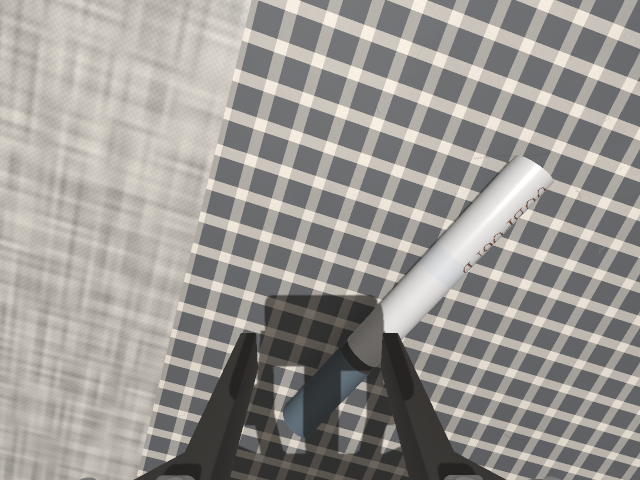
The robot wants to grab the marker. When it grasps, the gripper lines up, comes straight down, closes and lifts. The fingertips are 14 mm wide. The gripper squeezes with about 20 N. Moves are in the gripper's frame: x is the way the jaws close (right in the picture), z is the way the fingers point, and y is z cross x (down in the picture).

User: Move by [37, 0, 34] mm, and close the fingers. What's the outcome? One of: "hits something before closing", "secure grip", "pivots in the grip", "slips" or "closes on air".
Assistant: secure grip

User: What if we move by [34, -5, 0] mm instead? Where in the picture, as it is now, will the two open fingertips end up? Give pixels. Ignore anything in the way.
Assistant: [361, 339] and [487, 338]

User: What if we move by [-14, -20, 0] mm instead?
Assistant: [208, 295] and [339, 295]

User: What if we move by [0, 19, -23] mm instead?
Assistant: [247, 457] and [391, 457]

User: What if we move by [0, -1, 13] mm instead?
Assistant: [262, 330] and [375, 329]

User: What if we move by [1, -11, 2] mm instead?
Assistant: [260, 318] and [386, 318]

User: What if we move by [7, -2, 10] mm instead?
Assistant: [282, 329] and [397, 329]
